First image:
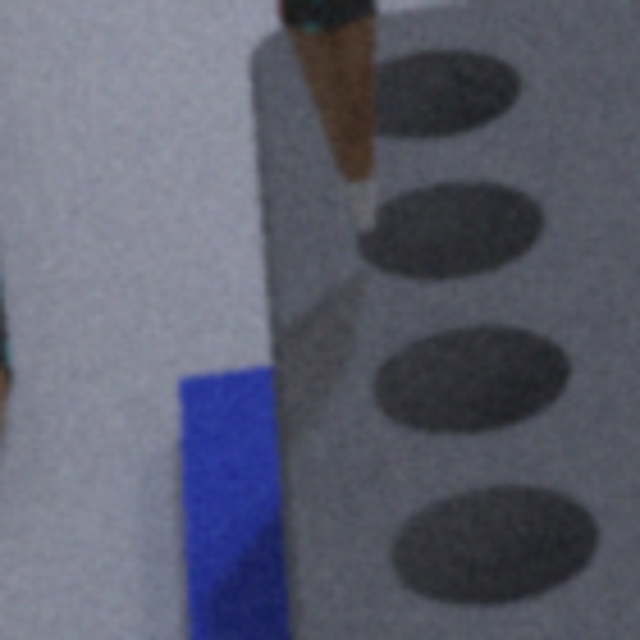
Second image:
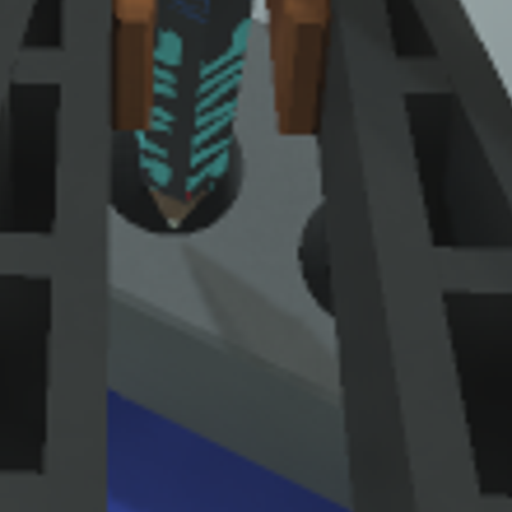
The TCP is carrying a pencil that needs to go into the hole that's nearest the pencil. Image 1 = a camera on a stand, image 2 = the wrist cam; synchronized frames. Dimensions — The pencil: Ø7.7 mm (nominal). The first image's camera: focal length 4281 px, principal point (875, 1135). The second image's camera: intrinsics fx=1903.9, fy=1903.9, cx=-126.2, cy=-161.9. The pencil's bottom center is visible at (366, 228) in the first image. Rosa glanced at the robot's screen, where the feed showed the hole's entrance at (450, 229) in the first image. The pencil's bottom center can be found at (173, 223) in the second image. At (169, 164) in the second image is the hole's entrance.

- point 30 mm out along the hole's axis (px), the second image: (181, 37)
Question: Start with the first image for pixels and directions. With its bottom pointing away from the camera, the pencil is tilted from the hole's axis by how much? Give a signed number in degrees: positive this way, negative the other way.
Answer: 0
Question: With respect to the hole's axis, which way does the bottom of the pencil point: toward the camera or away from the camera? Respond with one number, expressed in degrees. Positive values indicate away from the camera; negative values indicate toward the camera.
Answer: 0
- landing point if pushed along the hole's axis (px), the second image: (172, 232)
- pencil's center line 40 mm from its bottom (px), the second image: (191, 51)
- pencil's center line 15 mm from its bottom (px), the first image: (332, 33)
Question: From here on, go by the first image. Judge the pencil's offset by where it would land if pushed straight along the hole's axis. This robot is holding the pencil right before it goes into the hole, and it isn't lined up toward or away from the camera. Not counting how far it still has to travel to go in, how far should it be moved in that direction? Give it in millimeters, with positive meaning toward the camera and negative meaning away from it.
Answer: -2.7 mm
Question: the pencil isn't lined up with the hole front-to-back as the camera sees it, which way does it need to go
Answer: back, away from the camera
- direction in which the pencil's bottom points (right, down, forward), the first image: [0.07, 0.74, 0.67]
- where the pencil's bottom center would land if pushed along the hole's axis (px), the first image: (371, 261)
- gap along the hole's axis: 2.6 mm
